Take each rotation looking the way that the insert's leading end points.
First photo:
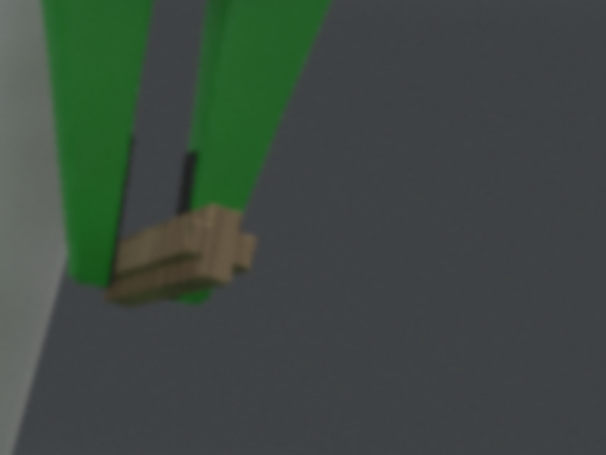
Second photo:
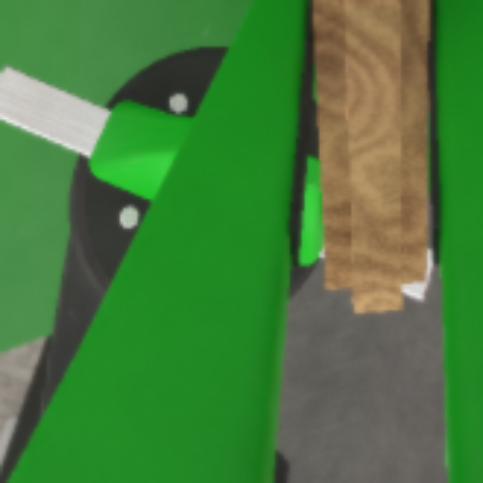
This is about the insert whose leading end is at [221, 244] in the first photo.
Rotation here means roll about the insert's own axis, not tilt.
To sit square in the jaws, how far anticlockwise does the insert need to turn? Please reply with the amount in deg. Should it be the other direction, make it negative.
-5

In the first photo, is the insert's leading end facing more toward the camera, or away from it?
Toward
